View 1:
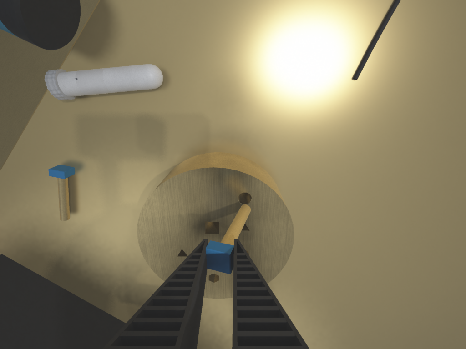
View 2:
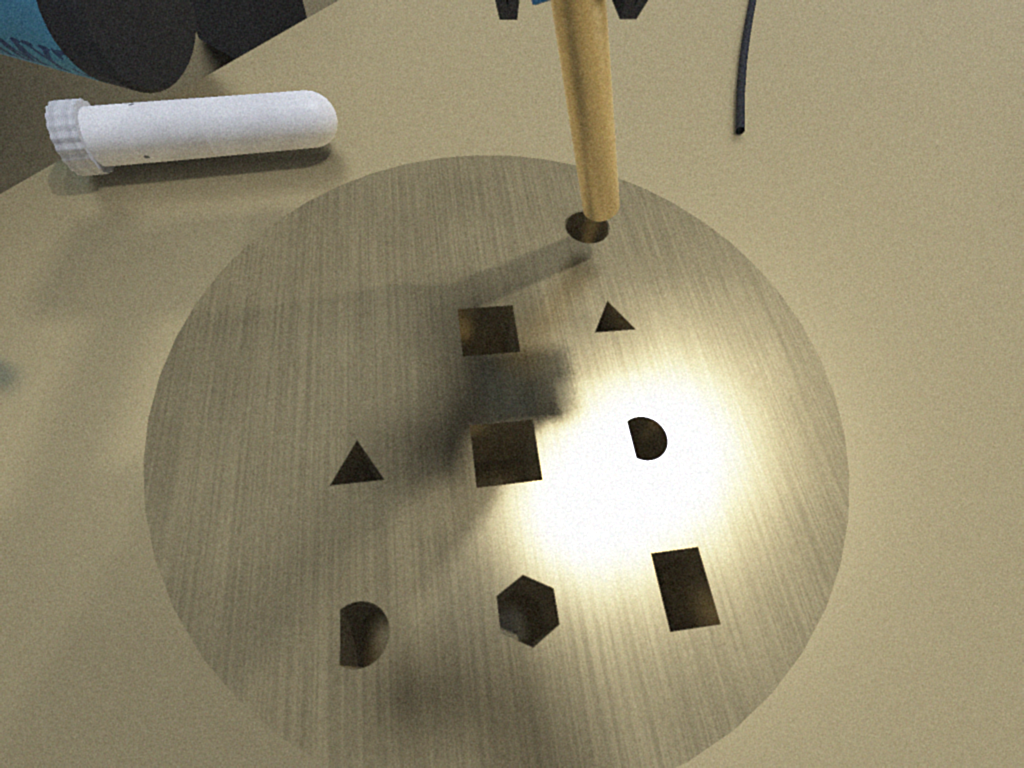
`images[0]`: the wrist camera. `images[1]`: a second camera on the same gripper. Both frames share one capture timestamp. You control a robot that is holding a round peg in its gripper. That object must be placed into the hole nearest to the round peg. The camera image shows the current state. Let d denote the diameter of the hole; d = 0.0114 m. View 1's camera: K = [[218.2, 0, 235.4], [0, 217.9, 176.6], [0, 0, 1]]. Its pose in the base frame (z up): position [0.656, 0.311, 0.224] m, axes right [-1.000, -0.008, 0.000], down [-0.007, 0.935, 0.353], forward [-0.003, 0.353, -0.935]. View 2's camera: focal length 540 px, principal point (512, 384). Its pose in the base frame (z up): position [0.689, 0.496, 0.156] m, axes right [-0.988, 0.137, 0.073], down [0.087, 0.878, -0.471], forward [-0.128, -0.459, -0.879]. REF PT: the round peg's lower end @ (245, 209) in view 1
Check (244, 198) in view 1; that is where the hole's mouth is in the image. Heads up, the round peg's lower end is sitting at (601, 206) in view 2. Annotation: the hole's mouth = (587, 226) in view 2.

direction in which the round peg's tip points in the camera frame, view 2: [0.22, 0.40, 0.89]

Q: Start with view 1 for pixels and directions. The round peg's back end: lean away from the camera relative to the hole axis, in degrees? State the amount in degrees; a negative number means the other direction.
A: 0
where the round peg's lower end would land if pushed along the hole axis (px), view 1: (245, 203)

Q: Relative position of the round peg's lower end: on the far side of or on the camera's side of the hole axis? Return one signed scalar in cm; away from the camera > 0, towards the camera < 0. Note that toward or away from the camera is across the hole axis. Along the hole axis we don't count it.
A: 0.44

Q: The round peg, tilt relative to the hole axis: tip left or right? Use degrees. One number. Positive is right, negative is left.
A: 18

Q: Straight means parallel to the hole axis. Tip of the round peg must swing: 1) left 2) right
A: 1
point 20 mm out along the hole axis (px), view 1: (245, 209)
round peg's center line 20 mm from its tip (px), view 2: (593, 141)
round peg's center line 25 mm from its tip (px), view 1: (236, 225)
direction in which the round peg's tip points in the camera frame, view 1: [0.30, -0.36, 0.88]
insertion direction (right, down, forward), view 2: [-0.07, 0.47, 0.88]
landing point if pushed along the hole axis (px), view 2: (591, 238)
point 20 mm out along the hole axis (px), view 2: (604, 163)

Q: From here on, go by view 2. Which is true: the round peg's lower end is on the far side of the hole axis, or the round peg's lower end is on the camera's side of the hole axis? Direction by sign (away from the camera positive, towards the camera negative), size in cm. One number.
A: -0.39

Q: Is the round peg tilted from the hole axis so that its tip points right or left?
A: right

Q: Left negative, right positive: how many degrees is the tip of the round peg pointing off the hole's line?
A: 15°
